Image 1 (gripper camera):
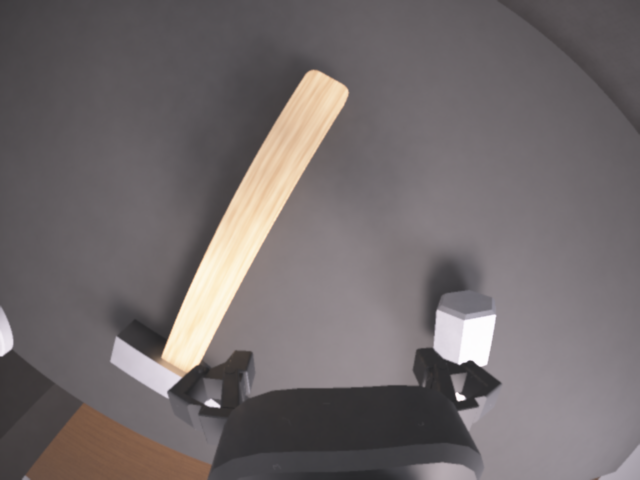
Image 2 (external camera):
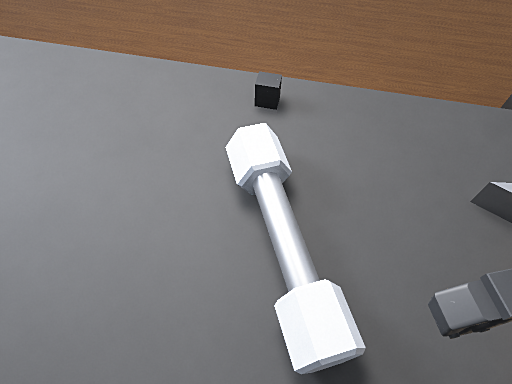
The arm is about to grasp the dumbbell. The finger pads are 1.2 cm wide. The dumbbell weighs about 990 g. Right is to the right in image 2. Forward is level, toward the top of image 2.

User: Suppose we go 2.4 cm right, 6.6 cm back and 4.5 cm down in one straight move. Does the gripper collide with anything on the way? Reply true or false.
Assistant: false
